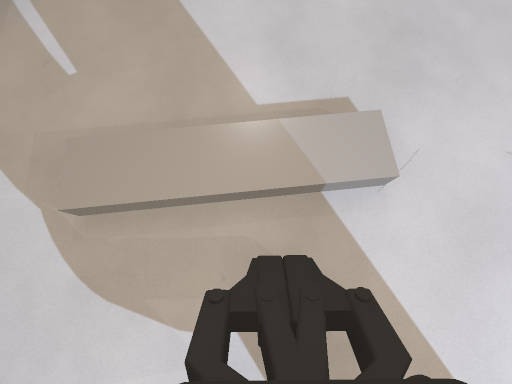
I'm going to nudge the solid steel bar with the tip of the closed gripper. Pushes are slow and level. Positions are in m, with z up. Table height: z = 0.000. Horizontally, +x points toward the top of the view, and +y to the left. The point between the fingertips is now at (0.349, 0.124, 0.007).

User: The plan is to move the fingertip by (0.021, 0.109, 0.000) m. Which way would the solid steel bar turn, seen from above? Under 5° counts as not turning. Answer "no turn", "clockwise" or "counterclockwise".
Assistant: no turn

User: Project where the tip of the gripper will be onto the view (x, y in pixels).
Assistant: (11, 212)

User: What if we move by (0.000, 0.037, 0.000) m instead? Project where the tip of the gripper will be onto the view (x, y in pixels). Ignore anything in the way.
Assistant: (185, 267)

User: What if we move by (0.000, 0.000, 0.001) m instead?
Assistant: (282, 267)

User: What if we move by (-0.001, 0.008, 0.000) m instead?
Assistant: (261, 269)

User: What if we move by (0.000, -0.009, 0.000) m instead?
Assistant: (304, 267)
